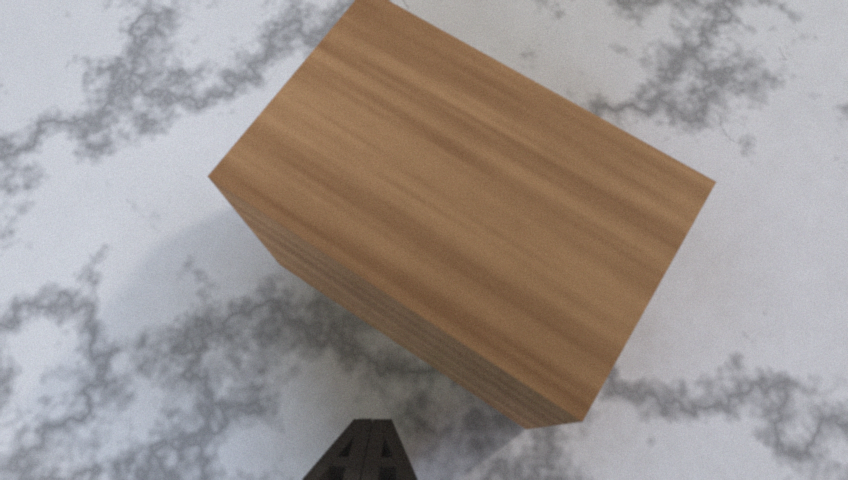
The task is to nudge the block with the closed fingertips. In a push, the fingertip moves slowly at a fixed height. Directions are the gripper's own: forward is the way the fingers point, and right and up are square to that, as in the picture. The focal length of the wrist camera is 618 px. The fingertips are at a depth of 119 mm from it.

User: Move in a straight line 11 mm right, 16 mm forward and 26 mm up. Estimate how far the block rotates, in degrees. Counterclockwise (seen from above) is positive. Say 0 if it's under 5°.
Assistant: 0

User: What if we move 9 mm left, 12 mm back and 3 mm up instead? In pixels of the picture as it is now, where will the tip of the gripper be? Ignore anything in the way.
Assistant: (313, 477)
